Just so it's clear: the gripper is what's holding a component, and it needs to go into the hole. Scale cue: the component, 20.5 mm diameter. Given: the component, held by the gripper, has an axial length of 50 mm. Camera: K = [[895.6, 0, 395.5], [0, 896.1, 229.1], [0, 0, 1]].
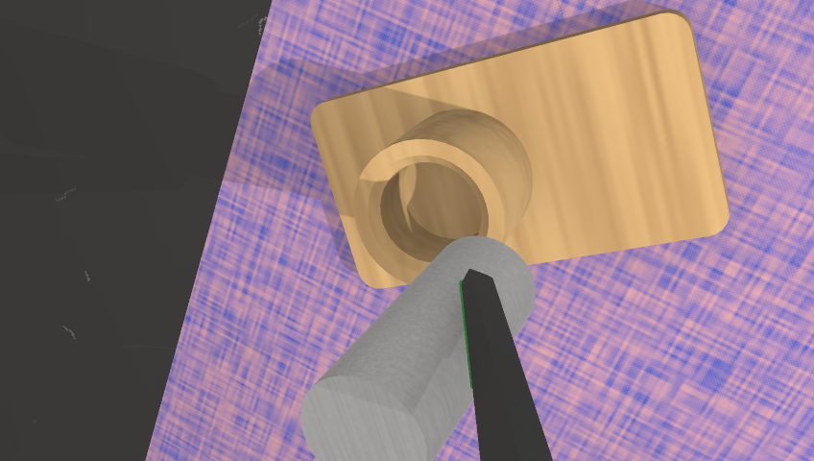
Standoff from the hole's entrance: 13.1 mm
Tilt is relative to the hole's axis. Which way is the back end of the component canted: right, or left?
It's canted left.
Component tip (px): [483, 285]
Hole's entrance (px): [426, 216]
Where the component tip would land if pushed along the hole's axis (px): [499, 260]
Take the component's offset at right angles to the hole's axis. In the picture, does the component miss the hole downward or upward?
It misses downward in the picture.
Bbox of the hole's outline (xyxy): [377, 165, 478, 266]
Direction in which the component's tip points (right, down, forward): [0.43, -0.39, 0.82]
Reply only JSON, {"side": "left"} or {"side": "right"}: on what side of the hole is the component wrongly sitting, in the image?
{"side": "right"}
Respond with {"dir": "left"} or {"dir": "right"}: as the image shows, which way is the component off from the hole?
{"dir": "right"}
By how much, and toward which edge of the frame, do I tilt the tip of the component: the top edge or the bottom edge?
4° toward the bottom edge
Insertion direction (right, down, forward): [0.34, -0.33, 0.88]
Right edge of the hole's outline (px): [478, 222]
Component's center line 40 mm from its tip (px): [391, 400]
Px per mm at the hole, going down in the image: 4.6
